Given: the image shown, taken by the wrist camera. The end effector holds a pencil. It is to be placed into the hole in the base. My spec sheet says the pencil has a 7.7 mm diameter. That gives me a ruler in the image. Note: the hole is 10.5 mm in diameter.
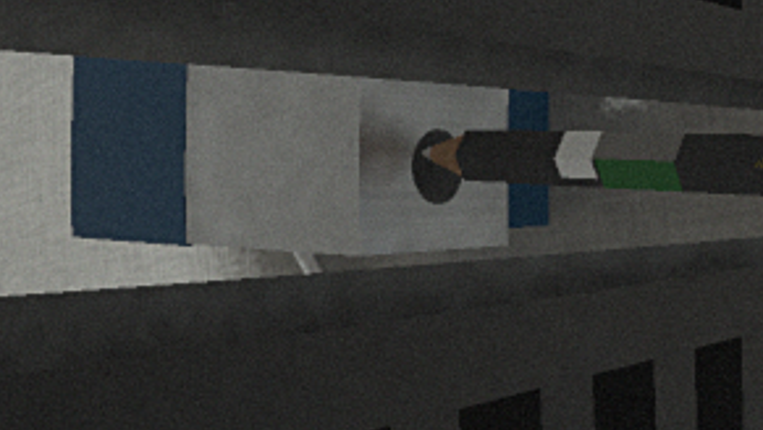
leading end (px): [424, 153]
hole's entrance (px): [438, 166]
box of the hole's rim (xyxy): [412, 128, 463, 204]
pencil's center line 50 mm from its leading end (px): [713, 163]
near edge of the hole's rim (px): [411, 167]
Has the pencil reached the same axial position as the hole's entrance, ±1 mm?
yes
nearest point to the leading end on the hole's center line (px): [439, 166]
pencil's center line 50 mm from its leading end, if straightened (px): [730, 149]
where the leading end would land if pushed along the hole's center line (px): [423, 153]
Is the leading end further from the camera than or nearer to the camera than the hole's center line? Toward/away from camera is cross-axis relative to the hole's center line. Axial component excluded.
nearer
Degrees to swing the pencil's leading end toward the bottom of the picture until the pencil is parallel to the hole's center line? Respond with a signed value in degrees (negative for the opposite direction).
2
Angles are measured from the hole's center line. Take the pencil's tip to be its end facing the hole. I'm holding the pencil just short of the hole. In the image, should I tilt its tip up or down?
Down
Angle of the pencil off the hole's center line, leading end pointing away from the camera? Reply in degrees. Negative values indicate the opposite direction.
4
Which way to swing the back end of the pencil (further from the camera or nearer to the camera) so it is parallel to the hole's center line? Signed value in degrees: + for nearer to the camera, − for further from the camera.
-4
